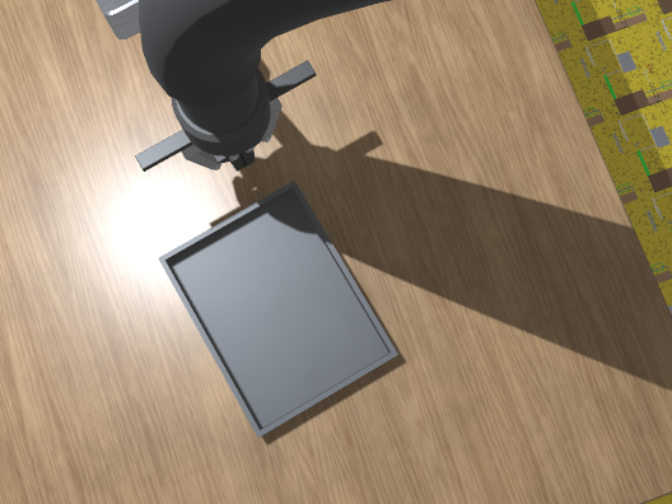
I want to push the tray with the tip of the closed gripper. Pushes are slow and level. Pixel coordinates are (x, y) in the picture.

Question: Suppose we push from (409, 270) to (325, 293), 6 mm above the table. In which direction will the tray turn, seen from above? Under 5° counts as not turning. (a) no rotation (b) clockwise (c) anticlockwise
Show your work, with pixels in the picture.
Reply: In the picture, it goes mostly left.
The center of mass is at (277, 307).
The push's line passes through the center of mass.
Pushing left, through the center of mass, slides it with almost no turn.
Answer: a
